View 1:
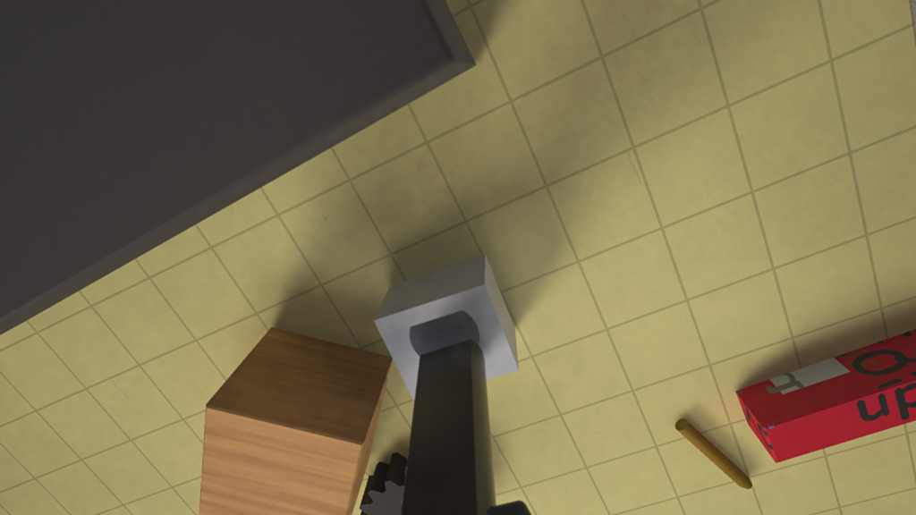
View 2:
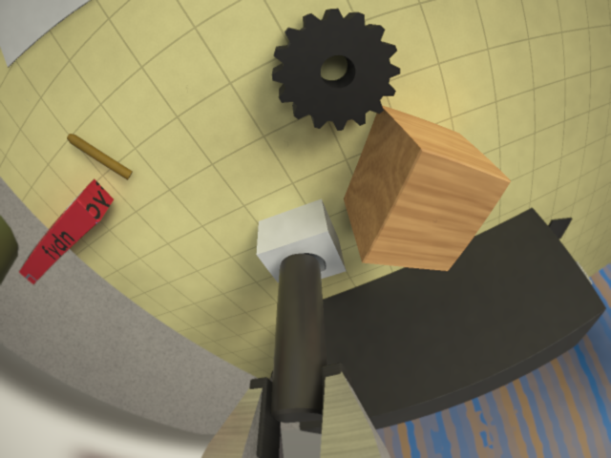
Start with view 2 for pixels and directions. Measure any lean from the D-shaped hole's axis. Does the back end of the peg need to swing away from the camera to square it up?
Yes

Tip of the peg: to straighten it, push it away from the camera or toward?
Toward

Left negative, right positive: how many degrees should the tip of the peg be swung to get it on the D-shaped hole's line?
-3°

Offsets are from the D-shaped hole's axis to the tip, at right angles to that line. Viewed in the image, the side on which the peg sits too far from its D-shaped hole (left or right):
Left

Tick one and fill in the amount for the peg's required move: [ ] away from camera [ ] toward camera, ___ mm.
Away from camera, 5.6 mm

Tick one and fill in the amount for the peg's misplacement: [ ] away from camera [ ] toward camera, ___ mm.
Toward camera, 5.6 mm

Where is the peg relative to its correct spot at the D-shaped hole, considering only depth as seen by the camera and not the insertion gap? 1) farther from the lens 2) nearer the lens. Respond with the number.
2
